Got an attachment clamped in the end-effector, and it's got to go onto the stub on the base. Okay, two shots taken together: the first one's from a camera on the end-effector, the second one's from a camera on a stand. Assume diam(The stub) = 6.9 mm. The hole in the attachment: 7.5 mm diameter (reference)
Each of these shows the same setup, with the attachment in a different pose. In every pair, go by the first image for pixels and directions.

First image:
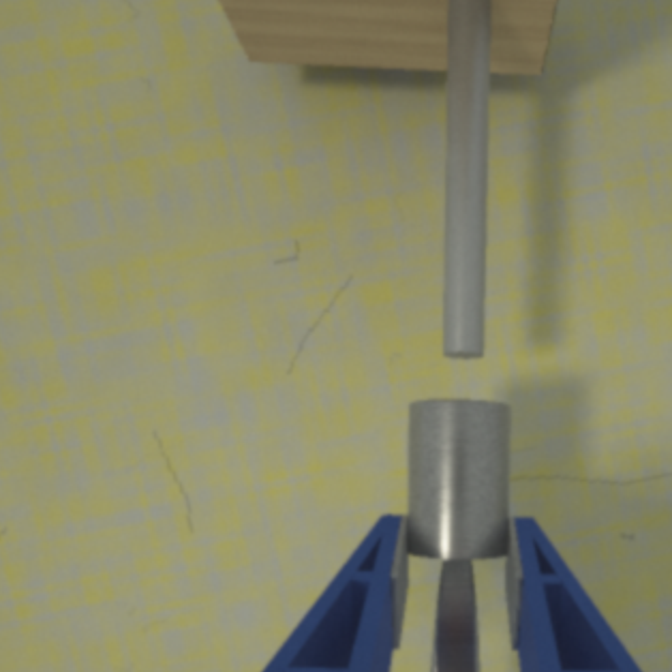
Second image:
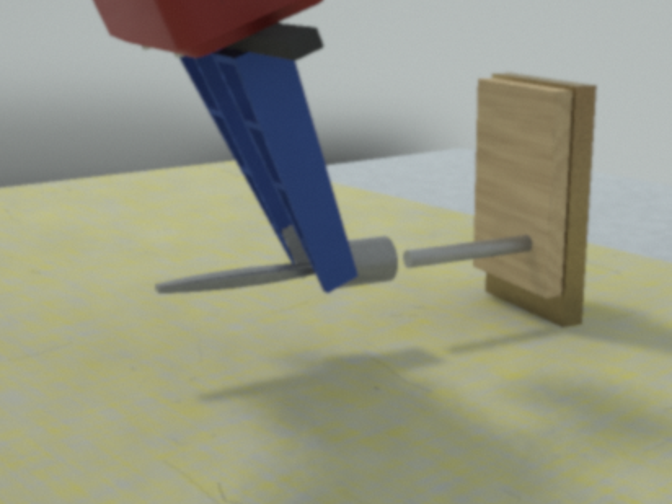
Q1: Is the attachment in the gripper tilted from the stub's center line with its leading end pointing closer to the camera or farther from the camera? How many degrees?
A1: 0 deg

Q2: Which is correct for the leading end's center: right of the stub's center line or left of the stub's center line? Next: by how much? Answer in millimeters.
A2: 0.4 mm left

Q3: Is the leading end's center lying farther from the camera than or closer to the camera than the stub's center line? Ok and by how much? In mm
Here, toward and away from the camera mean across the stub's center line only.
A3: 1.2 mm closer

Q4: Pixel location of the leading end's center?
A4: (460, 404)

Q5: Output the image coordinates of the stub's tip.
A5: (463, 355)

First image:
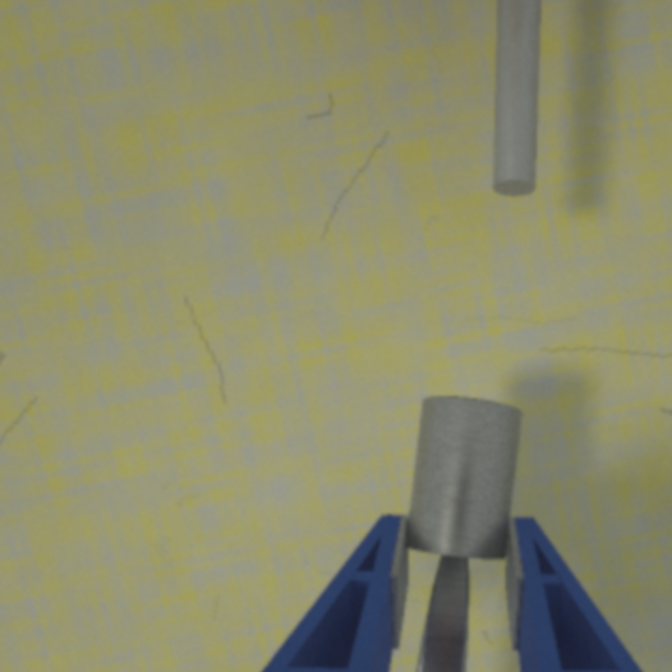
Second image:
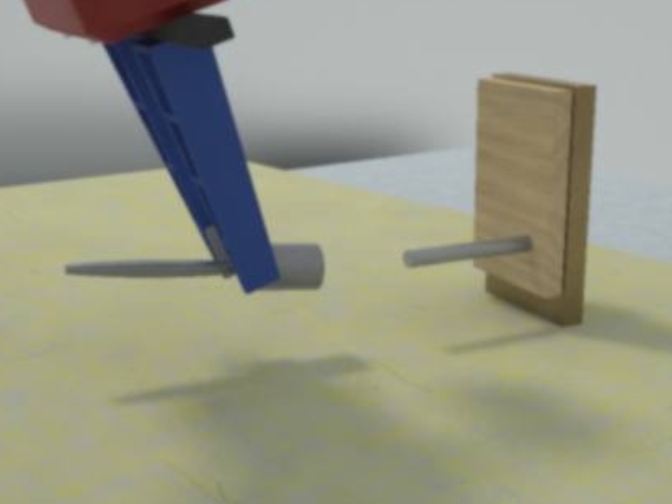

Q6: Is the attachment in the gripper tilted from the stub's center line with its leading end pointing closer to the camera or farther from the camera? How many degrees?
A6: 5 deg farther

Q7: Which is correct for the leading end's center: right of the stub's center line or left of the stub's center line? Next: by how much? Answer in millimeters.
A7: 5.9 mm left

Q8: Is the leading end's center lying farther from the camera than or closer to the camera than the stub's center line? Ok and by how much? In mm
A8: 0.3 mm closer

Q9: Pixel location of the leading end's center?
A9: (473, 405)

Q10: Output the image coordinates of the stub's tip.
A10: (514, 188)

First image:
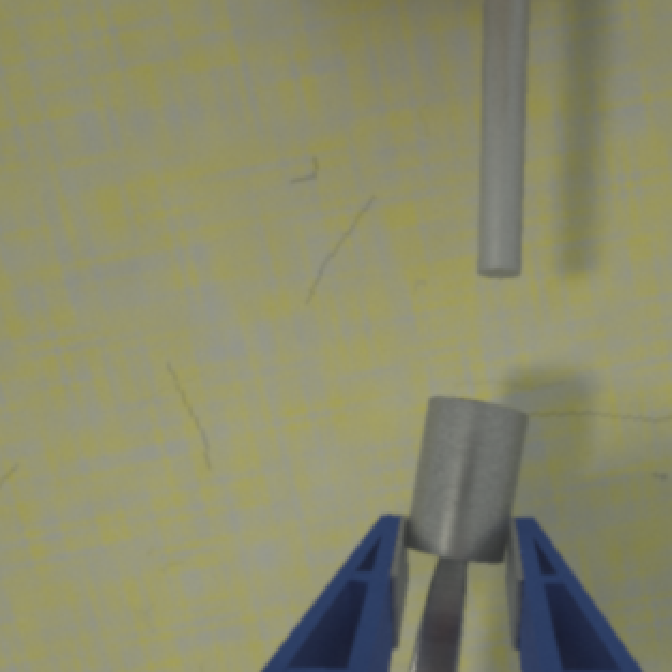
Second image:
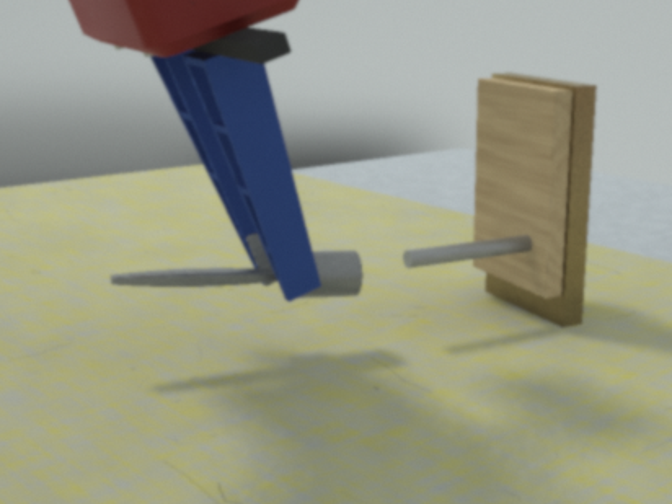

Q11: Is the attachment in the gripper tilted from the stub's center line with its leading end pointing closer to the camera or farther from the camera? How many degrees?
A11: 4 deg farther

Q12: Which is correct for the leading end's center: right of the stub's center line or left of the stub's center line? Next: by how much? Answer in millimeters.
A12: 2.7 mm left

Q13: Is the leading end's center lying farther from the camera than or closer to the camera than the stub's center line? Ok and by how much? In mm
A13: 3.4 mm farther

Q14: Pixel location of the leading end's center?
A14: (479, 407)

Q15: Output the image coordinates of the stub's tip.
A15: (499, 273)

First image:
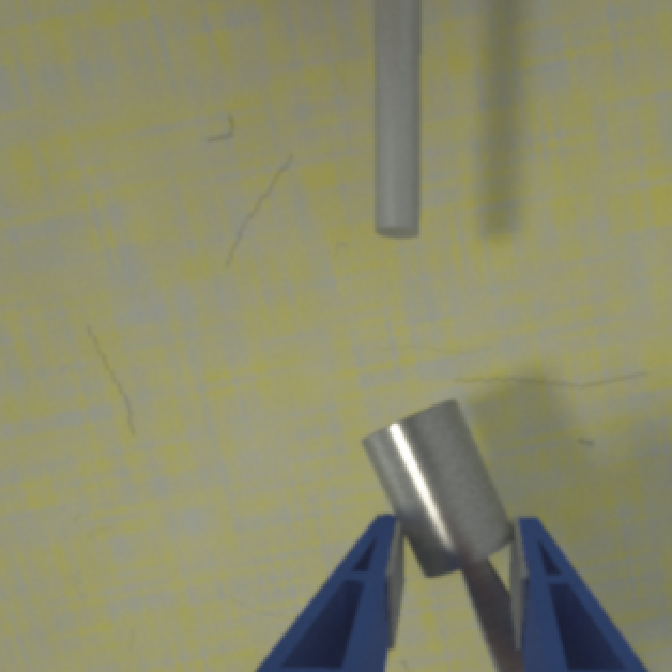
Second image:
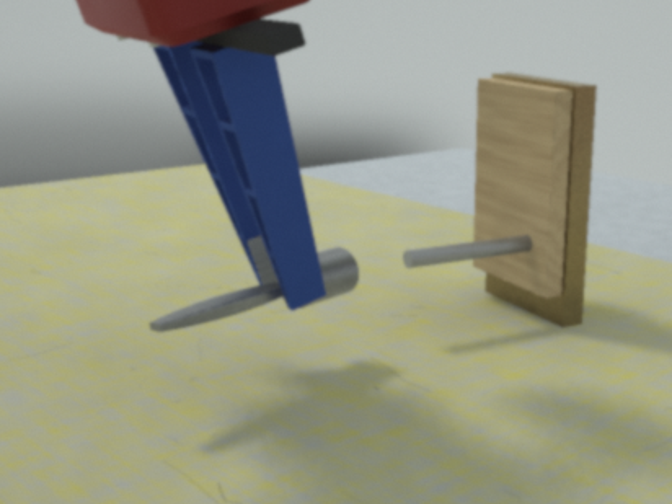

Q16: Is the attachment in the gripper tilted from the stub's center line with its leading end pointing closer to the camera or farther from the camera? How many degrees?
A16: 3 deg farther

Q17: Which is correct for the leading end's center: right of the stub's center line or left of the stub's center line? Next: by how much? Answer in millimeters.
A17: 1.7 mm right

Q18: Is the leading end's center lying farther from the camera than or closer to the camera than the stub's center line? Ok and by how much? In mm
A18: 0.1 mm farther

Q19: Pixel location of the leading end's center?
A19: (408, 419)

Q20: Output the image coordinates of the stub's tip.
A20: (397, 232)

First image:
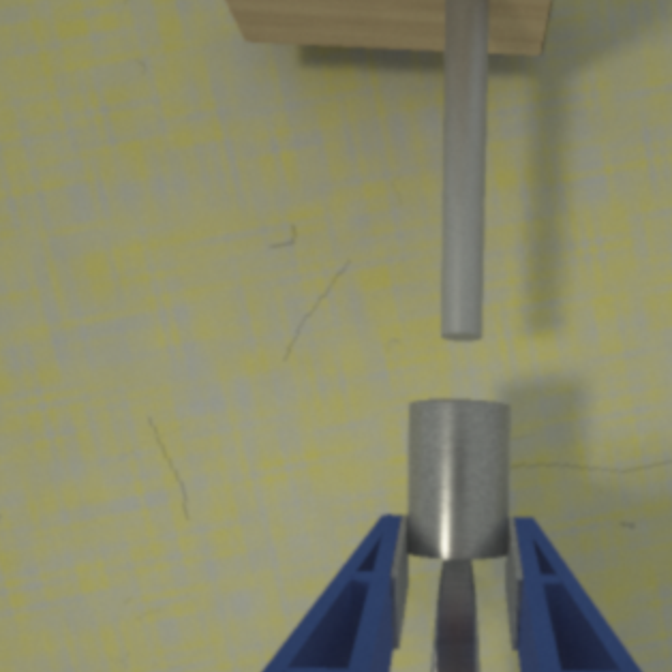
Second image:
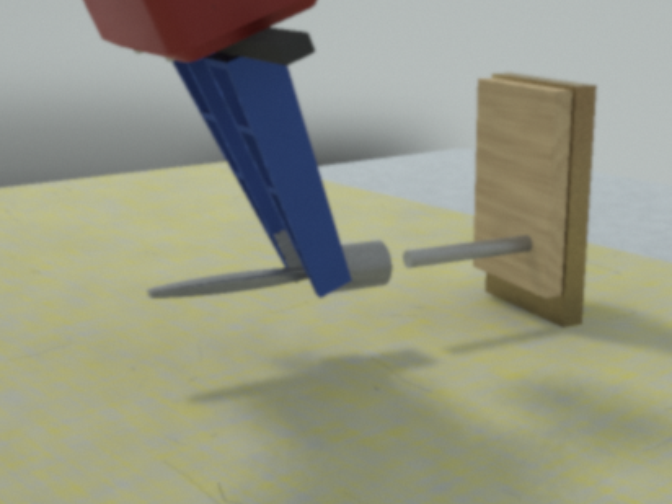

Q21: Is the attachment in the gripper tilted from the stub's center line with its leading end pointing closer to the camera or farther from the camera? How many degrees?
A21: 0 deg

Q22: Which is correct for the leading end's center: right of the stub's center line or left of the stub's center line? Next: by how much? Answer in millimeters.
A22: 0.0 mm

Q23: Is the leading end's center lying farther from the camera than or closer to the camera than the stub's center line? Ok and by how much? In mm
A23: 0.0 mm

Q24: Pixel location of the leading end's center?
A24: (460, 404)

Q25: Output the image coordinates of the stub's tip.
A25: (461, 337)
